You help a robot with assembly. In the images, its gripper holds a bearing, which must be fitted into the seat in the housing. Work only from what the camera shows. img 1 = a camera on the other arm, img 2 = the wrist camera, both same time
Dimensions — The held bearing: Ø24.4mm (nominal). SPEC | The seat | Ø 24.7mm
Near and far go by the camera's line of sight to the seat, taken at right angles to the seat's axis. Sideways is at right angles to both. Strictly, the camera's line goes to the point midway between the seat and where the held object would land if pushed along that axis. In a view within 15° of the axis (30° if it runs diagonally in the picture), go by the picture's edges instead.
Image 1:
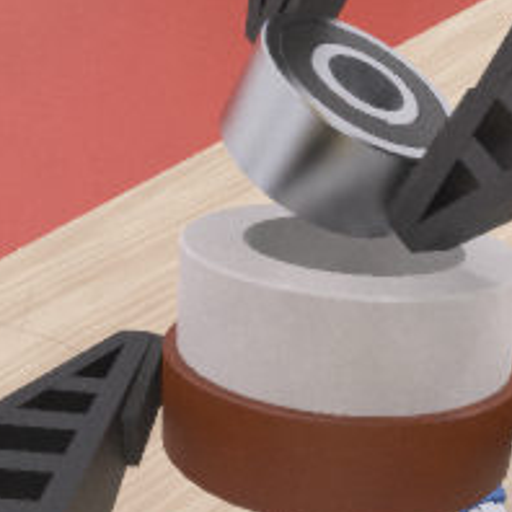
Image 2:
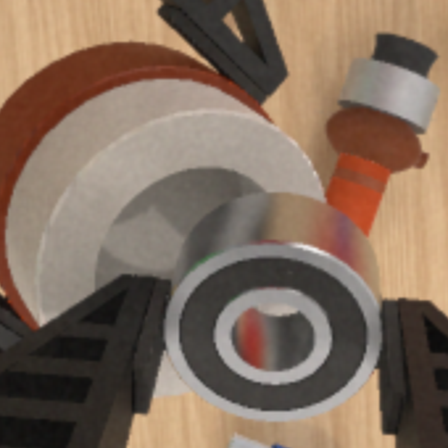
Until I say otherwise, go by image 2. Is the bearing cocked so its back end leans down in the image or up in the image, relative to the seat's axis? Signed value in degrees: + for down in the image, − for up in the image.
26

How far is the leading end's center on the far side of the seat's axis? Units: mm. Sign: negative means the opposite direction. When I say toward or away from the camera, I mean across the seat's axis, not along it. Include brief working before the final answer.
Image 2: leading end at (277, 283), seat at (193, 263)
Image 1: leading end at (319, 162), seat at (354, 242)
Let g be the gap along the axis, d the offset away from image 2's camera, and s the offset downward in image 2
s ≈ -5.3 mm
In image 2 it looks 8.6 mm out along the axis: 0.59 g + 0.8 d + 0.03 s = 8.6
In image 1 it looks 8.7 mm out along the axis: 0.97 g + 0.25 d - 0.02 s = 8.7
Solving: g = 7.5 mm, d = 5.5 mm
Final answer: 5.5

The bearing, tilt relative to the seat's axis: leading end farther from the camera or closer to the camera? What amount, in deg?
Farther, 19 deg
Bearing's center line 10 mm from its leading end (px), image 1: (361, 91)
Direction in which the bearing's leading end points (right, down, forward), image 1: [-0.49, 0.64, 0.60]
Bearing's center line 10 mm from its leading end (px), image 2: (273, 331)
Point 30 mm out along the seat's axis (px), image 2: (321, 394)
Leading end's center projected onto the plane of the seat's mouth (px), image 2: (249, 257)
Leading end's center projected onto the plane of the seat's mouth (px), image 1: (314, 226)
